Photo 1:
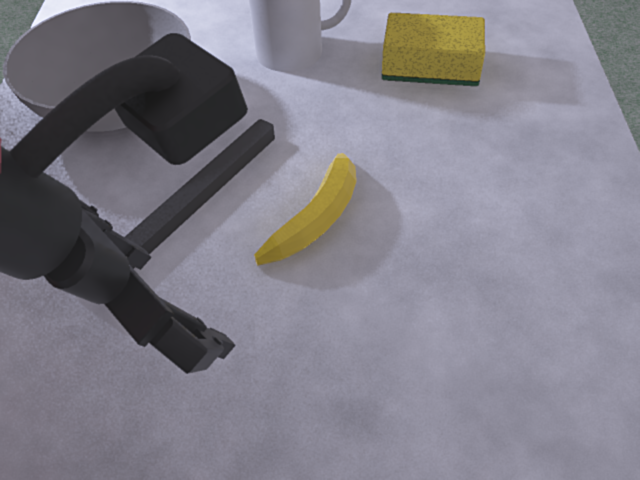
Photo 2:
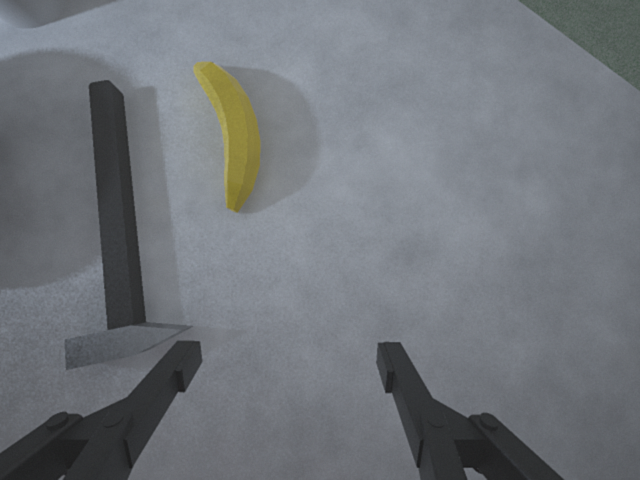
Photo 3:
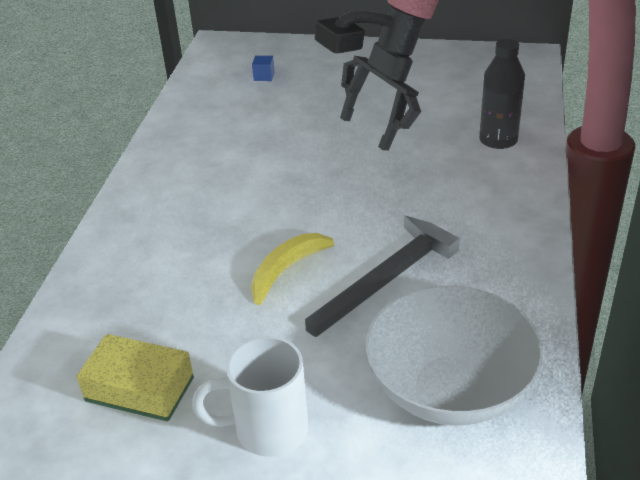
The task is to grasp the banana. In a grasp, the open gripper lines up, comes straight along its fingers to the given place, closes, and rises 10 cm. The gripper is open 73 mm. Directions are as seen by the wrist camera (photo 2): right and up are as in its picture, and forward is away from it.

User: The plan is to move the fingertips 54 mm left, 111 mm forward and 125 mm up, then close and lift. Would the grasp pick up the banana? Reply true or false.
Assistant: true
